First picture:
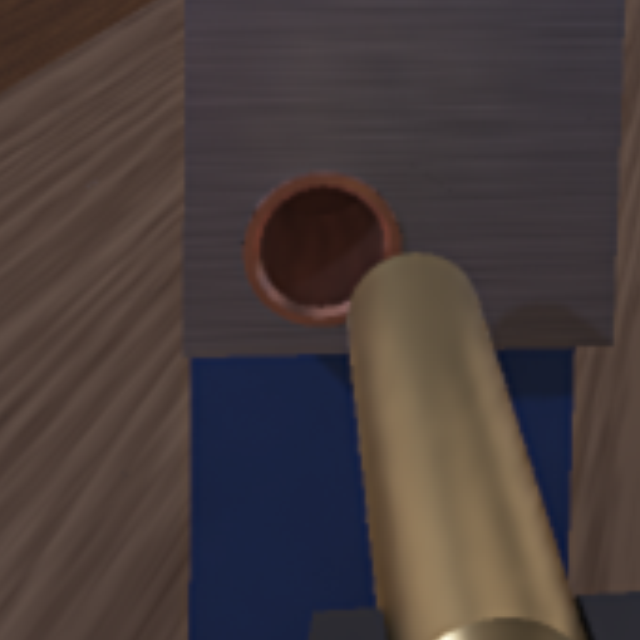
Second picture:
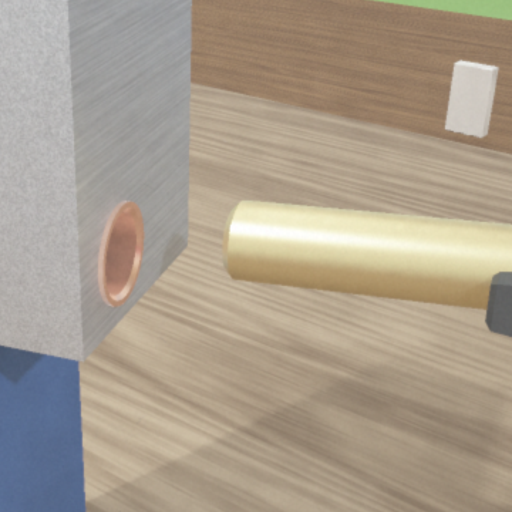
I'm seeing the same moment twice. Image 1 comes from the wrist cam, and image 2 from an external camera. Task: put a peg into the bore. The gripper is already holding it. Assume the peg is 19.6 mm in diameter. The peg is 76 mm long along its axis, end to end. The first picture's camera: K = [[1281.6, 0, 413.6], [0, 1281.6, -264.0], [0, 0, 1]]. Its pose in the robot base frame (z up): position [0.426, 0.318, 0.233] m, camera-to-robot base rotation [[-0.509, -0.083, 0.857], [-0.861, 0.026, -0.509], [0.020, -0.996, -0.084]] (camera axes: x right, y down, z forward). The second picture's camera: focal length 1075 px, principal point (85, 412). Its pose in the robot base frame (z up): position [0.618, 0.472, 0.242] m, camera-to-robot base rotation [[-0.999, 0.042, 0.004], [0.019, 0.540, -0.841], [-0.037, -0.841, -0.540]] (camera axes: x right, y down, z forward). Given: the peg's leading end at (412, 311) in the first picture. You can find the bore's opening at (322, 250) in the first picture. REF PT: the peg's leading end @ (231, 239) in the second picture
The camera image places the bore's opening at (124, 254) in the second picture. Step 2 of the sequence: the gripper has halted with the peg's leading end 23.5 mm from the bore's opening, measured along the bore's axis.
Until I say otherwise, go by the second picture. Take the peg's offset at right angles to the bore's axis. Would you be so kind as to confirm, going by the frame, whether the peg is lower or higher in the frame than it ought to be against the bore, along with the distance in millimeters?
Higher, 8 mm
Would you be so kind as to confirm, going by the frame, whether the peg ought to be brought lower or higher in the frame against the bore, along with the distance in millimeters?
Lower, 8 mm
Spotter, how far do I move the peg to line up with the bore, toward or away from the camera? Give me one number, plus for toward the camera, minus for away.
+11 mm
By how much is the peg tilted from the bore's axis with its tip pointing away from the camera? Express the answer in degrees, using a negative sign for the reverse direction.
-1
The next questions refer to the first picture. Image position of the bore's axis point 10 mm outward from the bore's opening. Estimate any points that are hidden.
(323, 281)
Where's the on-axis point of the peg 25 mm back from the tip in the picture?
(432, 409)
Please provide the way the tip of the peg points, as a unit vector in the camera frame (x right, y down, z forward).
[-0.11, -0.06, 0.99]
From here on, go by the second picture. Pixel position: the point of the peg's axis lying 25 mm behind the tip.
(332, 250)
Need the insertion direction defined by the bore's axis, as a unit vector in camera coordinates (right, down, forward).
[-0.91, -0.20, 0.37]
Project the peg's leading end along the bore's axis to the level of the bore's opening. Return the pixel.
(143, 226)
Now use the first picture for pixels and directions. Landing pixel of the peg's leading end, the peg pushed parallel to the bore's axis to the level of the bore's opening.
(400, 236)
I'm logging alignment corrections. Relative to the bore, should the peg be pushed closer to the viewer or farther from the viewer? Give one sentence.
It should be pushed farther from the viewer.
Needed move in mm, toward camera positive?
-1 mm
